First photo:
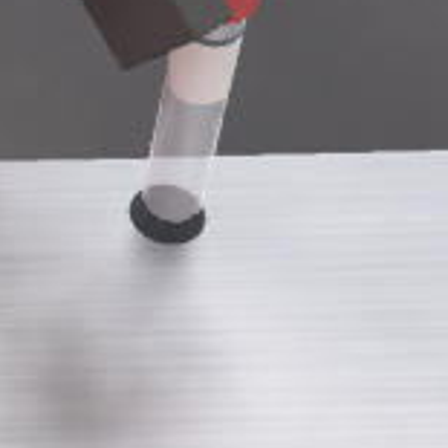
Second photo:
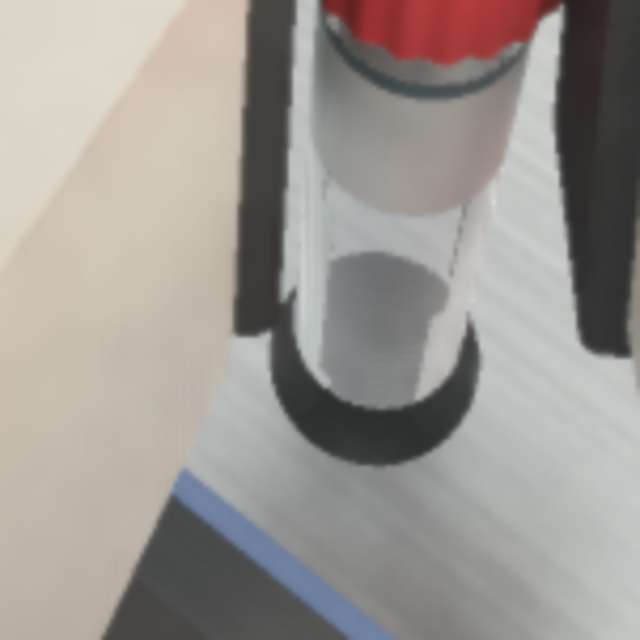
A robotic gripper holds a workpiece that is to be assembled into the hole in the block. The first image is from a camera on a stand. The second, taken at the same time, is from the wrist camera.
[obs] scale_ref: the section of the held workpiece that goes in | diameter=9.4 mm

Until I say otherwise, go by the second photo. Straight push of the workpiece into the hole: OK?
Yes. It's lined up and straight, so slide it straight in.
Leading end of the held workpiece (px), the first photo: (171, 199)
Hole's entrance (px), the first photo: (167, 214)
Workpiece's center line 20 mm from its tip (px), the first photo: (189, 118)
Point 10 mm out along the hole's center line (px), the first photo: (176, 175)
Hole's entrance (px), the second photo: (374, 356)
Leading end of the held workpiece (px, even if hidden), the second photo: (378, 327)
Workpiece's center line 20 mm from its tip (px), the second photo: (398, 191)
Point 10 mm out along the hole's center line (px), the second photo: (383, 295)
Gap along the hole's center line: 4.1 mm
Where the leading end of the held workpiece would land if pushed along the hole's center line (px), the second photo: (374, 352)
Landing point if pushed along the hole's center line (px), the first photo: (168, 215)

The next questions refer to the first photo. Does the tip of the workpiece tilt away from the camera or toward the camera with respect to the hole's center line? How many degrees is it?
0 degrees
